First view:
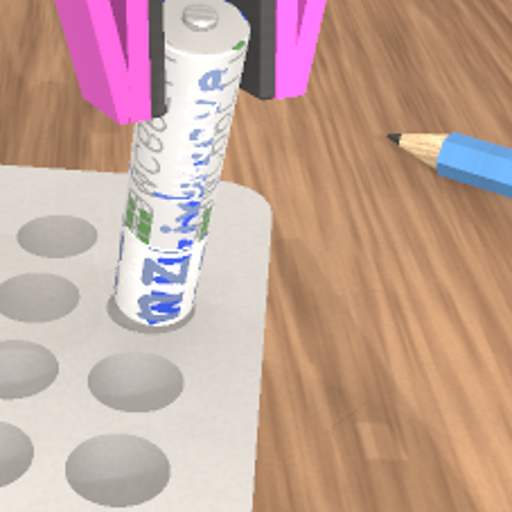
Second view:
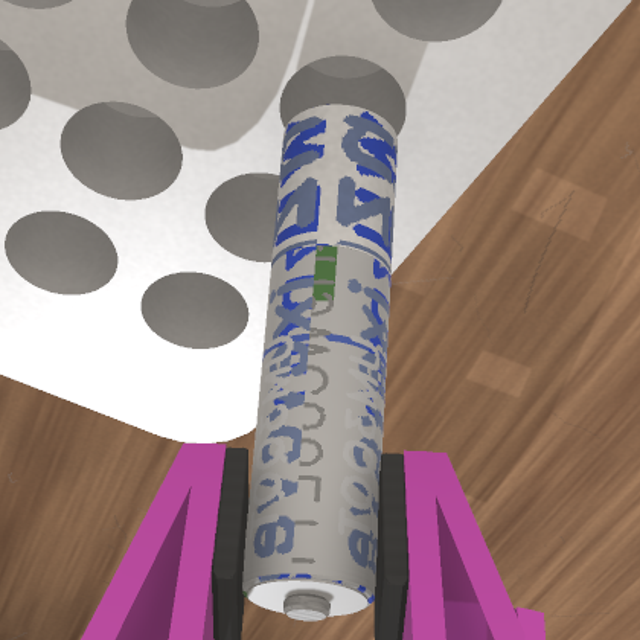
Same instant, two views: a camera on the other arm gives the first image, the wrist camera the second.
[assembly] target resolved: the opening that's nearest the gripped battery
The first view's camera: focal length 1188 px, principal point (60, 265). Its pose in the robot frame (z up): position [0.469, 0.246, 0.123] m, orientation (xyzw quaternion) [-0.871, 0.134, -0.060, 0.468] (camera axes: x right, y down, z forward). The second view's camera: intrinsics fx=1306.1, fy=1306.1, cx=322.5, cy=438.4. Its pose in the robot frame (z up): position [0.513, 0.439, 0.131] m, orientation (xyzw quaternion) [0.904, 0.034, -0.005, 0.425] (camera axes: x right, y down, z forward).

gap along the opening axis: 3 mm
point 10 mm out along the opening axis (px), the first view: (152, 243)
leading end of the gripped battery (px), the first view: (153, 295)
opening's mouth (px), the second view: (342, 110)
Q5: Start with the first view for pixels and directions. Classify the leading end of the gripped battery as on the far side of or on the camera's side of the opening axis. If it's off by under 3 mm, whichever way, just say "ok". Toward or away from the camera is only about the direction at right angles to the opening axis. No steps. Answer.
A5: ok
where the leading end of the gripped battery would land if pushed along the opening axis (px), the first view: (153, 311)
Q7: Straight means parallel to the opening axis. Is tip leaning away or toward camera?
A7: away
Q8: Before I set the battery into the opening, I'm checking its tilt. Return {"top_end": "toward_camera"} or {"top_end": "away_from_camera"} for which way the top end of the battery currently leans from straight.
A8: {"top_end": "toward_camera"}
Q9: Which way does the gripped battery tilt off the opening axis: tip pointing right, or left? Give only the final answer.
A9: left
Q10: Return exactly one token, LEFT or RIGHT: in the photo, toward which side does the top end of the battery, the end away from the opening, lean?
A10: RIGHT
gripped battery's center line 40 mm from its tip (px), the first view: (194, 53)
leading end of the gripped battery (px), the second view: (340, 137)
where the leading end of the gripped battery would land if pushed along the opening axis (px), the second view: (341, 120)
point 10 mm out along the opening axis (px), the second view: (339, 180)
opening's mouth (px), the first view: (150, 307)
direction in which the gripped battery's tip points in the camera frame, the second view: [0.06, -0.91, 0.40]
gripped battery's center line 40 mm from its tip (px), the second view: (310, 550)
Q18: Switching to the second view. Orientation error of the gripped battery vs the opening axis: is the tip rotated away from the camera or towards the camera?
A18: towards
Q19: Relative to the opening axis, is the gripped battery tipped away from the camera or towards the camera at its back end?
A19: away
